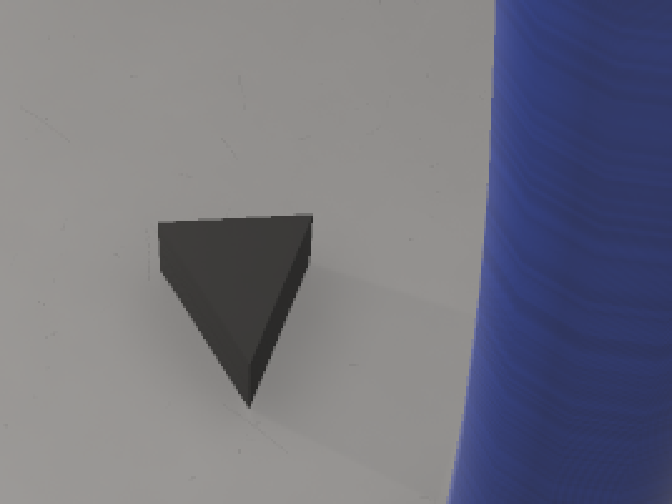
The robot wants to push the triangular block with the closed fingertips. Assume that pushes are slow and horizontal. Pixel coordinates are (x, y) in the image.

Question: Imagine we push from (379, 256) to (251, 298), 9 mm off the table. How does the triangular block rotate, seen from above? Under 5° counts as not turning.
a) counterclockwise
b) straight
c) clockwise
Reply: a
